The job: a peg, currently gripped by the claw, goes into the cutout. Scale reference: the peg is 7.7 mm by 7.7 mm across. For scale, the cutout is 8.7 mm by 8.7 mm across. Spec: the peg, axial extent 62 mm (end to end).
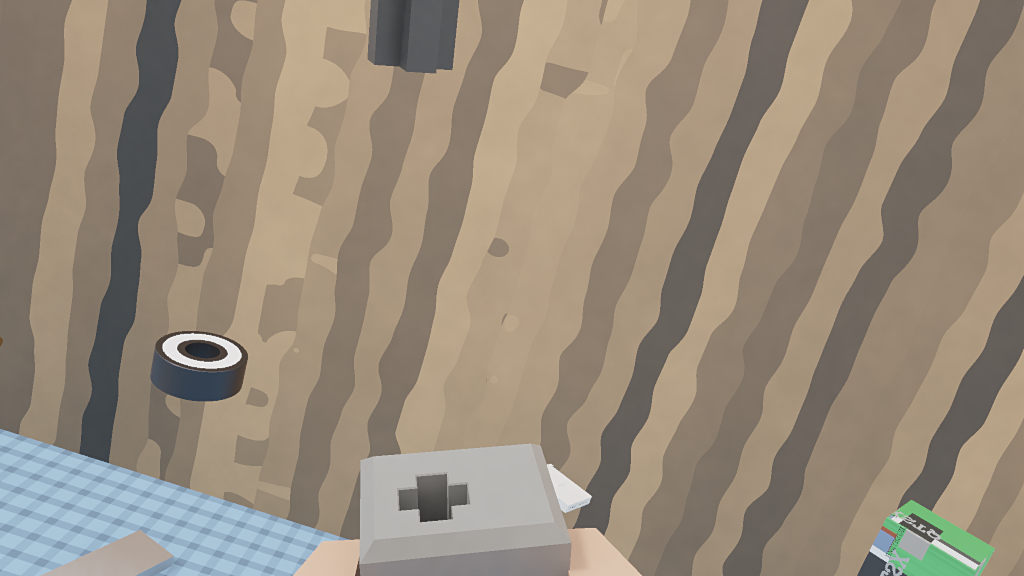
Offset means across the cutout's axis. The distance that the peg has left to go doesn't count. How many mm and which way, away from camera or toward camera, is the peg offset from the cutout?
1 mm toward the camera.

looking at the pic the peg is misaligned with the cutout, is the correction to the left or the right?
to the right

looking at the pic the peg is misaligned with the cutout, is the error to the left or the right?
to the left

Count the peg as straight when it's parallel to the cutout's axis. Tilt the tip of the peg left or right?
Right

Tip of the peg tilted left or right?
Left

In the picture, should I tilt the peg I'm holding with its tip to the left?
No
